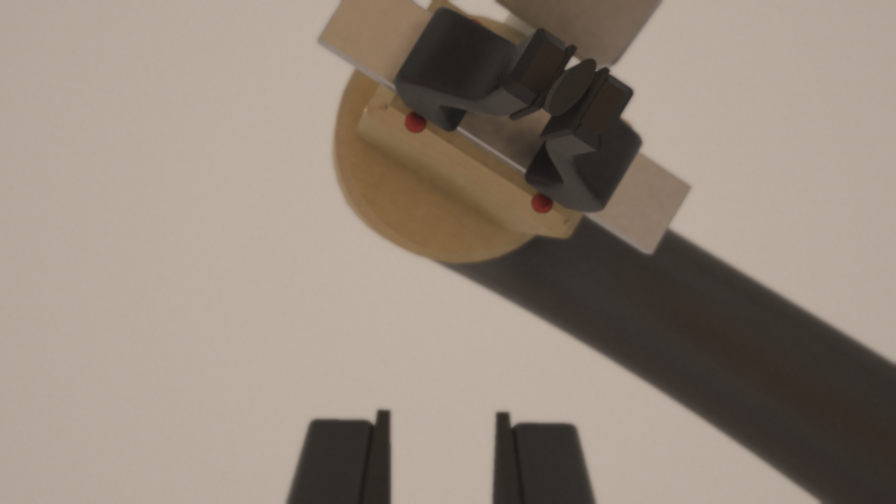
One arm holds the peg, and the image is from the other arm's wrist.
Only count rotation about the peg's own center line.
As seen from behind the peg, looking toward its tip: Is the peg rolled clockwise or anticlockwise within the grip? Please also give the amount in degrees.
anticlockwise, 4 deg
